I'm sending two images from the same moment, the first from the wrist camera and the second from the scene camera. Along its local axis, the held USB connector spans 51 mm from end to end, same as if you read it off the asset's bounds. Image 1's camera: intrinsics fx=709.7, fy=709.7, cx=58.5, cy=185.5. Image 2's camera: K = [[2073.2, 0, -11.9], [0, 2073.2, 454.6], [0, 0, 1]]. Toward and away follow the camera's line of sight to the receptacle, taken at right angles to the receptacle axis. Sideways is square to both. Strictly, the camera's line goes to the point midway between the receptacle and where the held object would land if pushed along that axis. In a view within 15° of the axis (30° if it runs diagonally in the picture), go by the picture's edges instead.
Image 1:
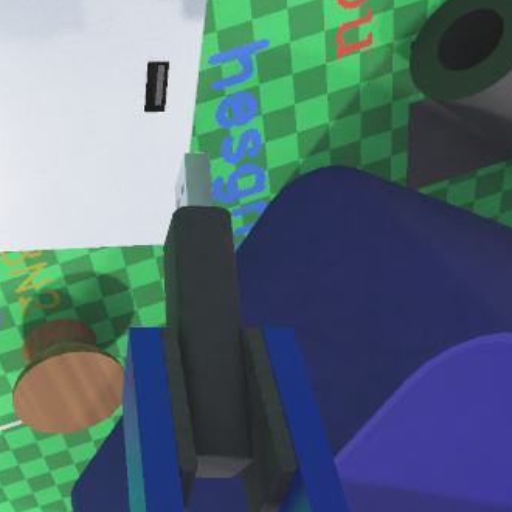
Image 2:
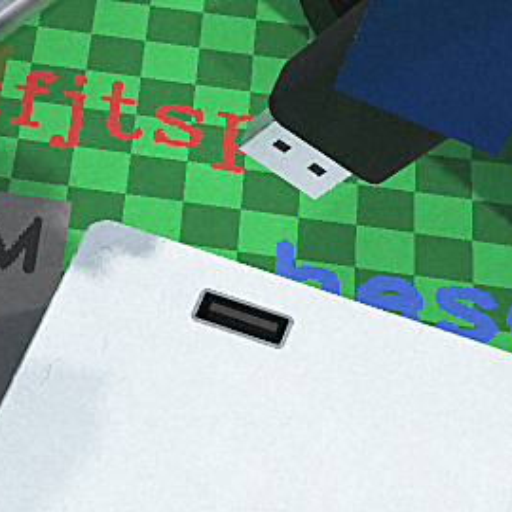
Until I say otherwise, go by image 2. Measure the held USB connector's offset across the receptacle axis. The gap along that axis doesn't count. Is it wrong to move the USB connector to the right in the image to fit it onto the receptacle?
Yes

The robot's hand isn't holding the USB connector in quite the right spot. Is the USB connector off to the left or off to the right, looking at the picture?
It's off to the right.

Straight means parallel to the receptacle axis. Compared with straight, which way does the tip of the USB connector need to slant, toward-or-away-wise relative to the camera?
Toward the camera

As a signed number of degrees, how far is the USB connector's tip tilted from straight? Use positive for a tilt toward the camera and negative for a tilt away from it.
-11°

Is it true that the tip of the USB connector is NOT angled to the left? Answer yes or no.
no

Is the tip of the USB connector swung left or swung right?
It's swung left.
